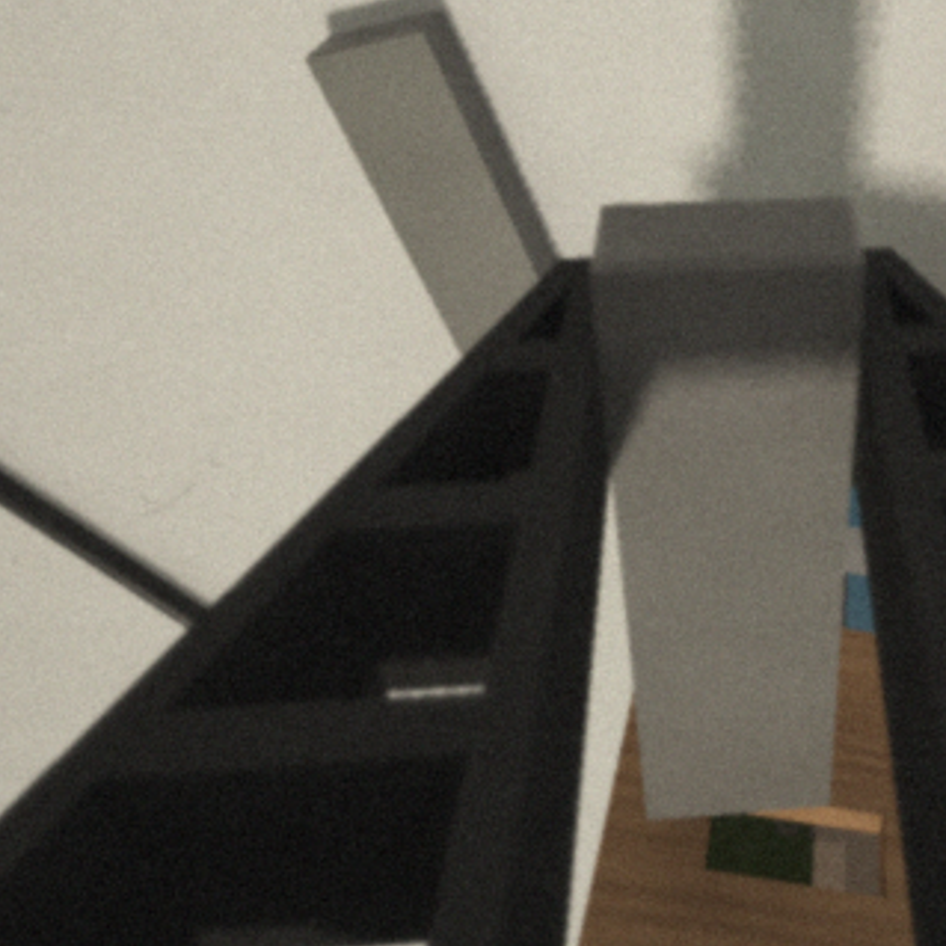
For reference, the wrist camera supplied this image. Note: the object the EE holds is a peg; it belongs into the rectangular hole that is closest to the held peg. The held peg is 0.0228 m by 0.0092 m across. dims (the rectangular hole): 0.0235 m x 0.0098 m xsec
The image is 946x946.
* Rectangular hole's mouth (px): [797, 840]
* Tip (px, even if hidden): [738, 775]
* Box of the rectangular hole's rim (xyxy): [704, 785, 886, 898]
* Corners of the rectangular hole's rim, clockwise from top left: [715, 785], [885, 812], [886, 898], [704, 869]
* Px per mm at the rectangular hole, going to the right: 7.7
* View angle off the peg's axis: 25°
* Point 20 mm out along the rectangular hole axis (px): [820, 751]
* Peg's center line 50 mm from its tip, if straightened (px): [790, 511]
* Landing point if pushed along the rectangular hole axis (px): [730, 812]
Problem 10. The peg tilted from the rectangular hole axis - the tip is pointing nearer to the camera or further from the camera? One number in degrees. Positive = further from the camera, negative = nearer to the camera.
4
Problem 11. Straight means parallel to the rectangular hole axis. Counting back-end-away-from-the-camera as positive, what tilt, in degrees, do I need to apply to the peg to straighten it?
4 degrees
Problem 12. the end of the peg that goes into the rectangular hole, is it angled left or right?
right
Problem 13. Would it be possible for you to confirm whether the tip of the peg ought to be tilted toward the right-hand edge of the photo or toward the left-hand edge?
It ought to be tilted toward the left-hand edge.
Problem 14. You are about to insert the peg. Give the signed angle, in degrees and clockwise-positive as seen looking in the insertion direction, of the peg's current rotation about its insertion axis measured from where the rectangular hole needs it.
-8°
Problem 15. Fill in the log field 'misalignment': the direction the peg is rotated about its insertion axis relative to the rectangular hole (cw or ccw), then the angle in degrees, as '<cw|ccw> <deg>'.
ccw 8
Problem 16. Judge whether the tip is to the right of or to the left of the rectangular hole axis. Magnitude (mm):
Left, 9 mm
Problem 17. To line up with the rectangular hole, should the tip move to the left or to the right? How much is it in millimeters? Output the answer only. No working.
Right, 9 mm
